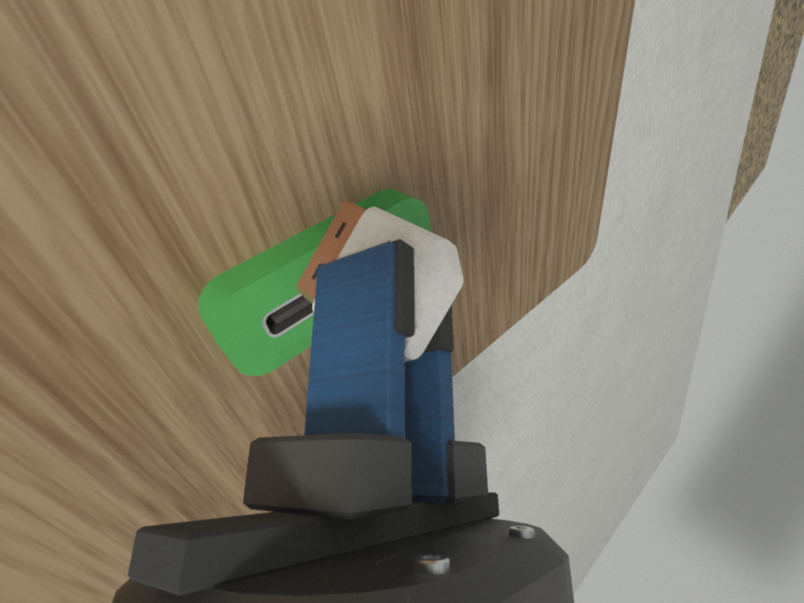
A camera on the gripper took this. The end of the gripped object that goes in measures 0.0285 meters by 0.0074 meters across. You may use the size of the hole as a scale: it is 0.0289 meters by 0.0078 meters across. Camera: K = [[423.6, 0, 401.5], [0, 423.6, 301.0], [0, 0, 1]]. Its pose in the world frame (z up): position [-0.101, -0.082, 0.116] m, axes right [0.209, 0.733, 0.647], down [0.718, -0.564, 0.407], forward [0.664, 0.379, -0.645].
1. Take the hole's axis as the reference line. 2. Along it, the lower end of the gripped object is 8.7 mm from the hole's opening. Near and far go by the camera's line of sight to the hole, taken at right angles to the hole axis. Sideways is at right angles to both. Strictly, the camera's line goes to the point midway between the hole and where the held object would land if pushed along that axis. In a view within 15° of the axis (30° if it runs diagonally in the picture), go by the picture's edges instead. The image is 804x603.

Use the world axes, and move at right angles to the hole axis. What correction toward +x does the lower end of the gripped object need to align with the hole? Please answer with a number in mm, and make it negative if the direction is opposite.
18.5
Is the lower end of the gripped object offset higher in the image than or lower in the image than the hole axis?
higher
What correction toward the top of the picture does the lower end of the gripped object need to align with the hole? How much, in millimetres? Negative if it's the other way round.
-16.0
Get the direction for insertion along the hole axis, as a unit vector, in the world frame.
[0.00, 0.00, -1.00]
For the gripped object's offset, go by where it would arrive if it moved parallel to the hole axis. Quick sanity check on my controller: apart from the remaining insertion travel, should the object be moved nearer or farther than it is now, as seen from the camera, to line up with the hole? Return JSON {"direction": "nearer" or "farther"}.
{"direction": "farther"}
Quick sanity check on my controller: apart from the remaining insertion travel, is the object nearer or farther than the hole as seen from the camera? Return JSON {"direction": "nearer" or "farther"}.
{"direction": "nearer"}
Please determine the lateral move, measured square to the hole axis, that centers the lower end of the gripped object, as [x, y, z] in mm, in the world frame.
[18.5, -9.1, 0.0]
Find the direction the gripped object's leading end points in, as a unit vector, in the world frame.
[-0.03, -0.01, -1.00]
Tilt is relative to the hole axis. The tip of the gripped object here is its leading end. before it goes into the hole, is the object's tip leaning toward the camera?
yes
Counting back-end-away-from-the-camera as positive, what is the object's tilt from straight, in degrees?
2 degrees
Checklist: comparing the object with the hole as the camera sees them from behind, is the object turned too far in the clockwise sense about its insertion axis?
No
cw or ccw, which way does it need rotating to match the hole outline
cw
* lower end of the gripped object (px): (328, 249)
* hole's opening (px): (309, 303)
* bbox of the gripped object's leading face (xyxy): [296, 201, 359, 295]
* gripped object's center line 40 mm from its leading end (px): (429, 313)
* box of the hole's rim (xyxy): [263, 270, 349, 337]
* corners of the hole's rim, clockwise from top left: (263, 318), (343, 270), (349, 289), (272, 337)
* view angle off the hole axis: 40°
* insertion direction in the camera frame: [-0.65, -0.41, 0.64]
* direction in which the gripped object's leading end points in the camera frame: [-0.66, -0.42, 0.62]
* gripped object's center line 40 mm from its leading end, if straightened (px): (427, 310)
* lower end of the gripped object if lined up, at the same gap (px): (323, 315)
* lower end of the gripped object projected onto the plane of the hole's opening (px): (312, 239)
